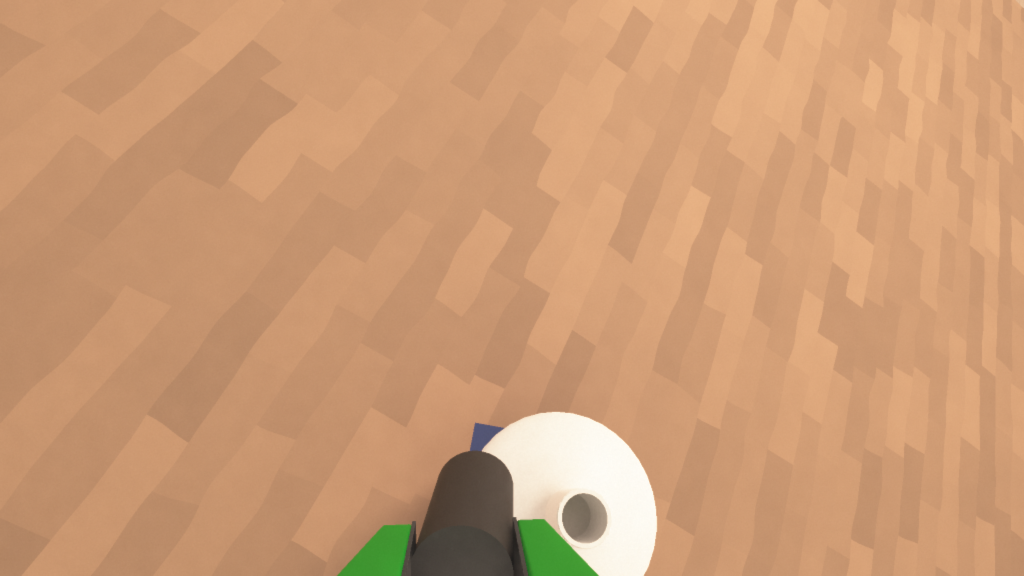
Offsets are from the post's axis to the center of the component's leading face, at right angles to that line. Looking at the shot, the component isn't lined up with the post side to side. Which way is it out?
Left

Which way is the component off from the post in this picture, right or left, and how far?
Left, 25.5 mm

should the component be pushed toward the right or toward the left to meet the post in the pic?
toward the right

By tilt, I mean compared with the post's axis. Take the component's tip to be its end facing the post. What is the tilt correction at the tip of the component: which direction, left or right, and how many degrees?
Left, 4°

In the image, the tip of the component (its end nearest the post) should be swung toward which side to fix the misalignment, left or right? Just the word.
left

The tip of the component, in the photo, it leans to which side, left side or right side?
right

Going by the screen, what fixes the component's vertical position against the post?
Bring it lower

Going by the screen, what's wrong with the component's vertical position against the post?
It's high

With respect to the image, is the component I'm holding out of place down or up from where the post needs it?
up

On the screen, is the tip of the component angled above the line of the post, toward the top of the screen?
Yes

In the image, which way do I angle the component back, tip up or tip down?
Tip down

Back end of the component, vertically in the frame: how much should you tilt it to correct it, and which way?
26°, up
